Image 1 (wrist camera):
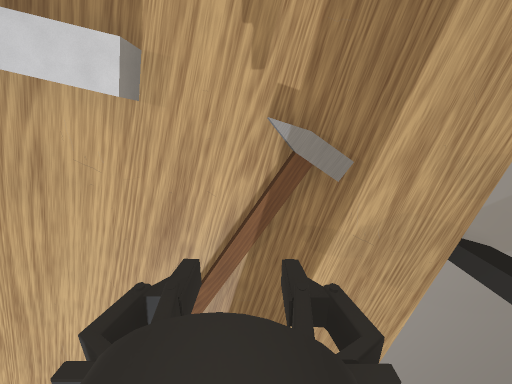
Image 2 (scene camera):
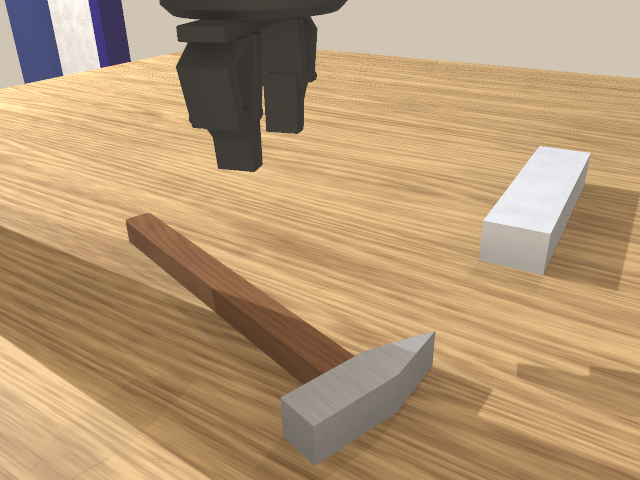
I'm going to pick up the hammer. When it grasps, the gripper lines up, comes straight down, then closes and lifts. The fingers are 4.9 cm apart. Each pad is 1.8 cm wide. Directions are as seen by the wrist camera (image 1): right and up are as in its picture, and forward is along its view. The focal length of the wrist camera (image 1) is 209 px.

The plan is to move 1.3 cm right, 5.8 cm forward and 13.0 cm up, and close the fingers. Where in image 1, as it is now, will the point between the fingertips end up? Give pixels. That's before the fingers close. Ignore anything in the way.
(260, 99)

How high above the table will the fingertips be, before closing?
0.7 cm

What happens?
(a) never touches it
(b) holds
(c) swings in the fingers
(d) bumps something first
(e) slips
a
